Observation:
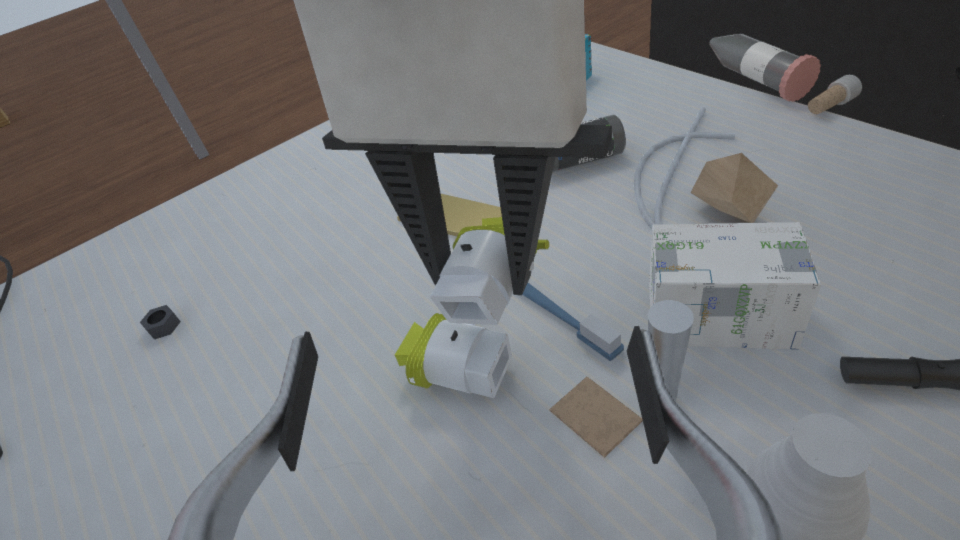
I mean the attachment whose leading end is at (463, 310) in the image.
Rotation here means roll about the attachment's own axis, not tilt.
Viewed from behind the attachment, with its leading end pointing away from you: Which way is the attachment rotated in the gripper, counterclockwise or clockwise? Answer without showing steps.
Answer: Clockwise

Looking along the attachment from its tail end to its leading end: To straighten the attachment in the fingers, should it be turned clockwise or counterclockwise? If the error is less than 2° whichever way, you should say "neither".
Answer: Counterclockwise
